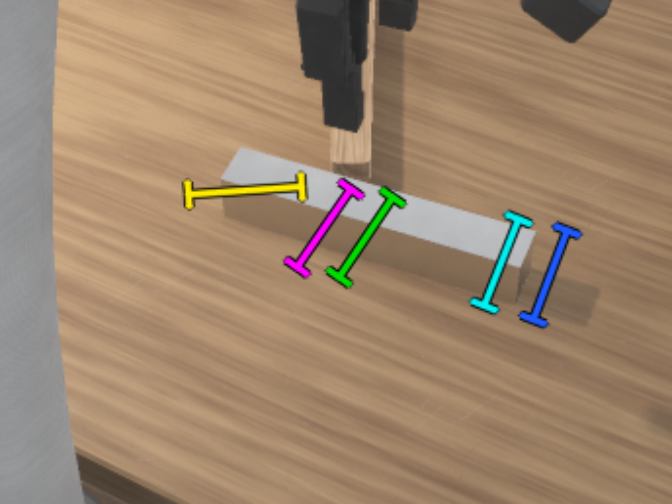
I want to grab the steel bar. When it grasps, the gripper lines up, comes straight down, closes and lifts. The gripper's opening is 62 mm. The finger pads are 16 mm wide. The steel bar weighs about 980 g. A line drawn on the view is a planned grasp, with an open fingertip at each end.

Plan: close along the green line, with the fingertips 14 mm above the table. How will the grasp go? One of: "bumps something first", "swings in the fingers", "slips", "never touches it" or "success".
success
